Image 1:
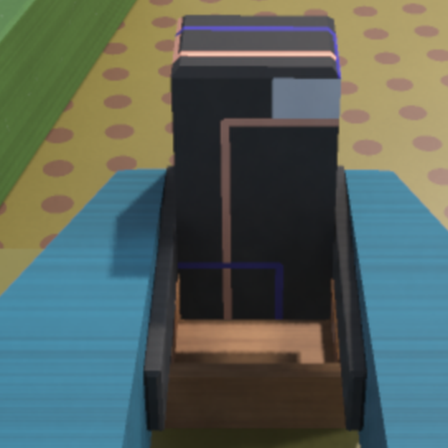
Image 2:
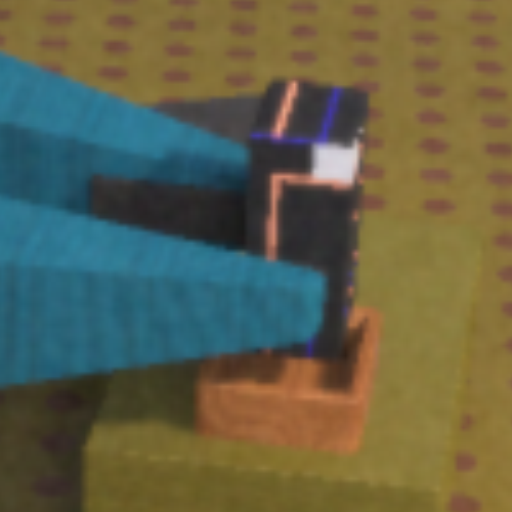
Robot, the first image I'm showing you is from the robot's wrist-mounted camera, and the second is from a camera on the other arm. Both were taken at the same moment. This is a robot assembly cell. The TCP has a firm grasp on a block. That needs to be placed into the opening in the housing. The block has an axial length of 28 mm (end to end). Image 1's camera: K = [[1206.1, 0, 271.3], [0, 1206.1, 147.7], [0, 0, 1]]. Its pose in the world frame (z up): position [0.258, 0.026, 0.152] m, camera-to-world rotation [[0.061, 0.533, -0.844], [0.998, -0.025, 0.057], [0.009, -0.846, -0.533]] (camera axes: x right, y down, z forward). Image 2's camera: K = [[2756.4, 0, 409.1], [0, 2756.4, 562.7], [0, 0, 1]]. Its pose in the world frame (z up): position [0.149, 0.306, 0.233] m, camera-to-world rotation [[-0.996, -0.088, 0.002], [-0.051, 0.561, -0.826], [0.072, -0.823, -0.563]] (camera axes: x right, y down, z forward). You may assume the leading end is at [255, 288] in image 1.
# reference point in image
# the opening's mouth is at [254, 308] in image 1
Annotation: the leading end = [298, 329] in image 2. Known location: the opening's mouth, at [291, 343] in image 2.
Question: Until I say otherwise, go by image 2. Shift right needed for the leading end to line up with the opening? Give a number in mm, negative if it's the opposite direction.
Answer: -1
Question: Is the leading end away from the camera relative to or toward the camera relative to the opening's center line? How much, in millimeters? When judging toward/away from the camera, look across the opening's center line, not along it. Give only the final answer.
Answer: 0 mm
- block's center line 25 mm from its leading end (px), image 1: [255, 66]
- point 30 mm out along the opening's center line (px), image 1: [255, 40]
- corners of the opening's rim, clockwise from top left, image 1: [178, 268], [331, 268], [338, 352], [170, 352]
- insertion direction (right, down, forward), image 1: [-0.01, 0.85, 0.53]
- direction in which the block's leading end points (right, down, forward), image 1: [-0.01, 0.85, 0.53]
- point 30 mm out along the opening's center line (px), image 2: [304, 104]
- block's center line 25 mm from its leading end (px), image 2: [309, 130]
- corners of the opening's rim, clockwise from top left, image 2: [246, 304], [355, 316], [338, 385], [224, 372]
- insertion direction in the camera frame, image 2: [-0.07, 0.82, 0.56]
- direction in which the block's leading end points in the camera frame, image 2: [-0.07, 0.82, 0.56]
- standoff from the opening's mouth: 2 mm
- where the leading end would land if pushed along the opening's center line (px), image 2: [297, 344]
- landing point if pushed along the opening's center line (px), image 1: [255, 304]
